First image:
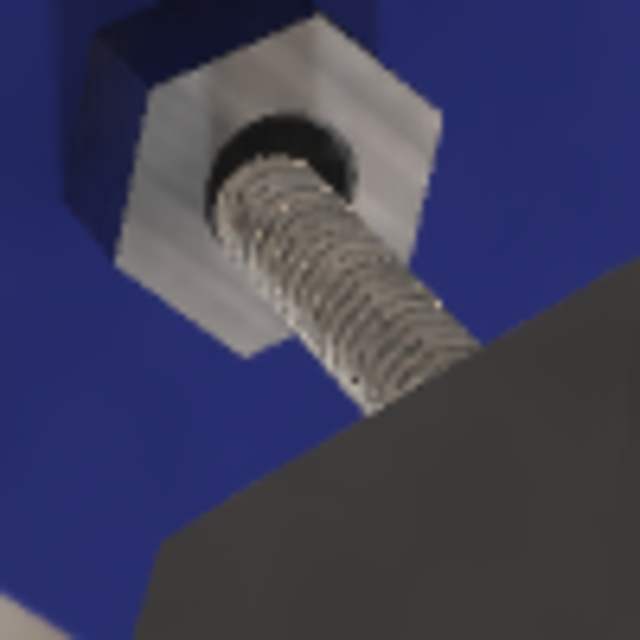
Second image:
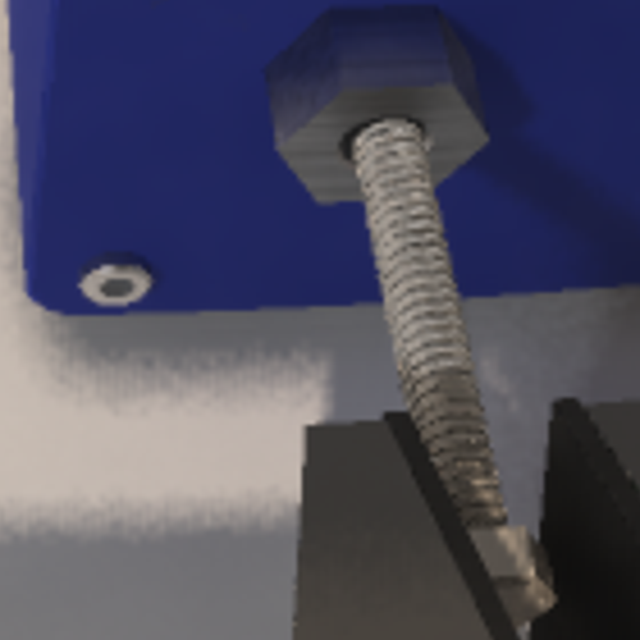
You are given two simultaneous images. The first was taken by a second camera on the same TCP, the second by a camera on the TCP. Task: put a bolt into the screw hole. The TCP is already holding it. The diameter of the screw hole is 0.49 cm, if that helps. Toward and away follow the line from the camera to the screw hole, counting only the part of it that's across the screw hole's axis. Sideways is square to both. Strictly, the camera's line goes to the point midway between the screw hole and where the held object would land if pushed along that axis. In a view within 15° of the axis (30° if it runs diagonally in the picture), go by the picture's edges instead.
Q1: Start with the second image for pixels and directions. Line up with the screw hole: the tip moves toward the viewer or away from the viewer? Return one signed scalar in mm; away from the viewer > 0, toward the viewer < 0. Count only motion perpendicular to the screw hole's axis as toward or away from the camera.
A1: 1

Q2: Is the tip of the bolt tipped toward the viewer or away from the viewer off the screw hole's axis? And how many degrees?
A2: away, 1°

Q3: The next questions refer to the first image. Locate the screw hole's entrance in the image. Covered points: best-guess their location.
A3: (280, 189)

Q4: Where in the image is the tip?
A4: (268, 208)

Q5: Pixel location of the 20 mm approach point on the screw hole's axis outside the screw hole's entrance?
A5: (530, 441)

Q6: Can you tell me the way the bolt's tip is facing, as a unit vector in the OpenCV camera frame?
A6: [-0.37, -0.44, 0.82]

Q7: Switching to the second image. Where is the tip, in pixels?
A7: (387, 140)

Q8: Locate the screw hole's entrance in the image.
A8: (384, 145)

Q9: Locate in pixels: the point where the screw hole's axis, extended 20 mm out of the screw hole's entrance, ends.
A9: (442, 447)

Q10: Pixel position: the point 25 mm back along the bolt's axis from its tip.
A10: (468, 522)

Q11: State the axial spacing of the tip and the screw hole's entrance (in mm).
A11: 0 mm

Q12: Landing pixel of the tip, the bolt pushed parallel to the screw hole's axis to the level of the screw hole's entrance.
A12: (386, 137)

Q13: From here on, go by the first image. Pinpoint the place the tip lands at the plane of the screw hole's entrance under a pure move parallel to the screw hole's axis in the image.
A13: (266, 206)
